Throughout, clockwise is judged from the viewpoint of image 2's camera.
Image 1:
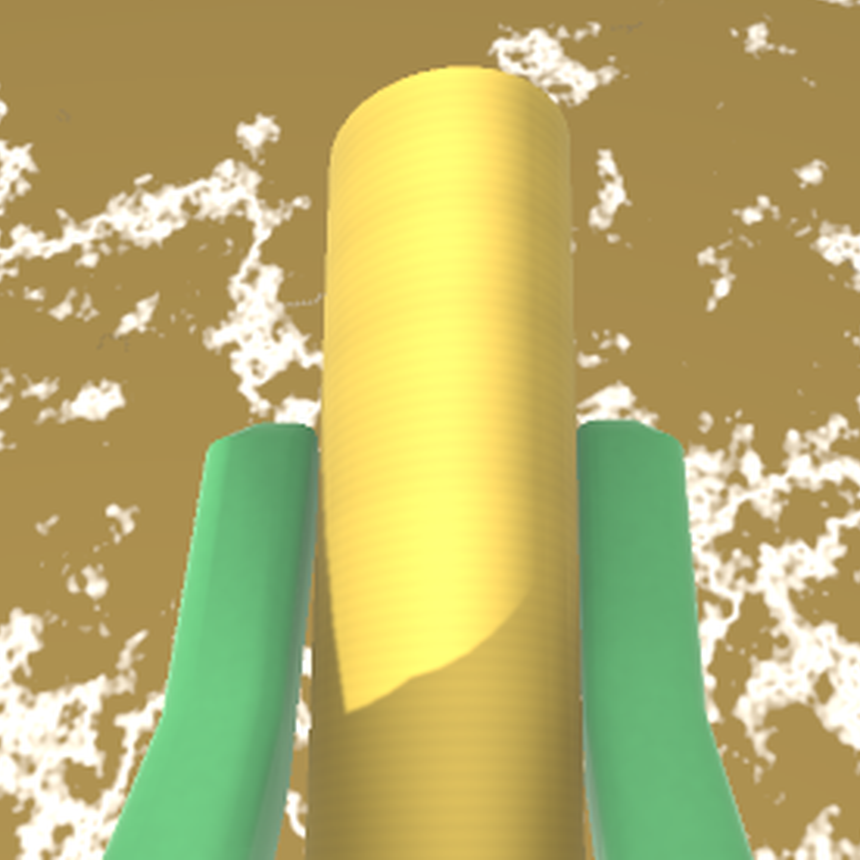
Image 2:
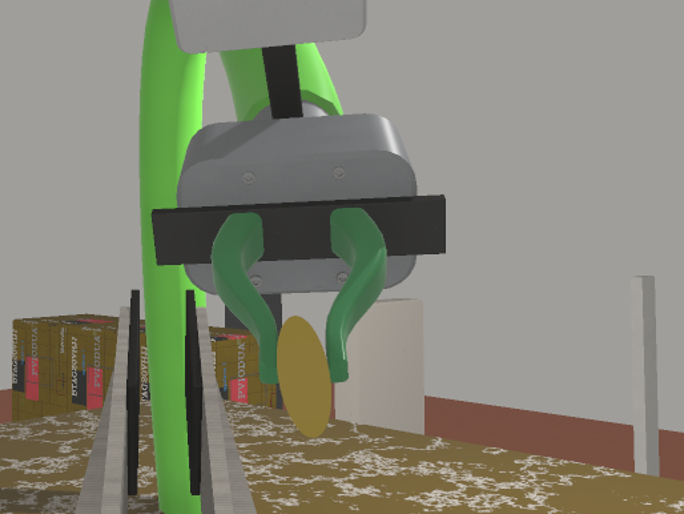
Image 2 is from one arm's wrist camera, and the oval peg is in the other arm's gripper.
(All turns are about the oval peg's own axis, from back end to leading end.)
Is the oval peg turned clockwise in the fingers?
no
